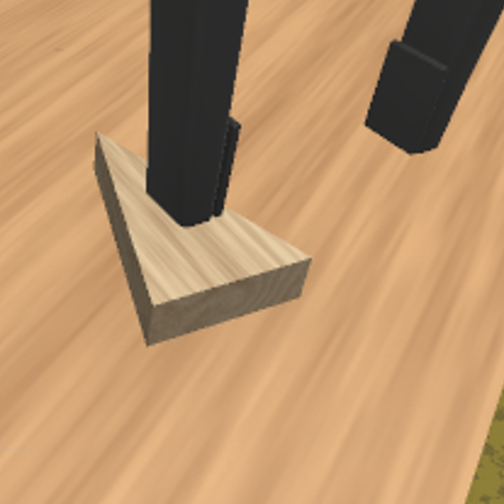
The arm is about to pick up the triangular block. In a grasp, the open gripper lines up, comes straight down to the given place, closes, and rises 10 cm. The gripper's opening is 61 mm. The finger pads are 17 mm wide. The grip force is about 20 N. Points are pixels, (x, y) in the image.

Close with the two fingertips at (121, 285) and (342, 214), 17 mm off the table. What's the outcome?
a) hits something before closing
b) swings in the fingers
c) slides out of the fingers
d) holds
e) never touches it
e
